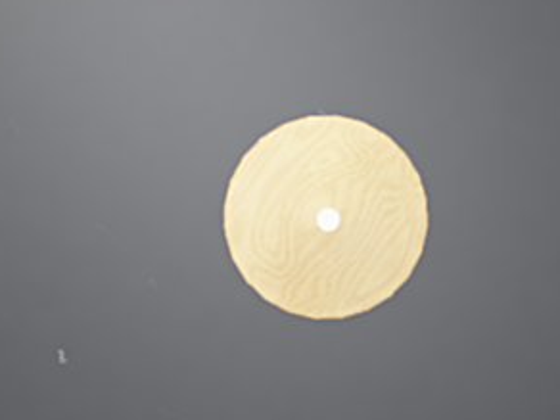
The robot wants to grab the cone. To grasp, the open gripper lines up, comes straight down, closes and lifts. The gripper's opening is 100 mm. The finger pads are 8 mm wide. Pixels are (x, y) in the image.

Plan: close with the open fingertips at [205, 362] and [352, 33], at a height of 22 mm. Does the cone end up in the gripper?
No
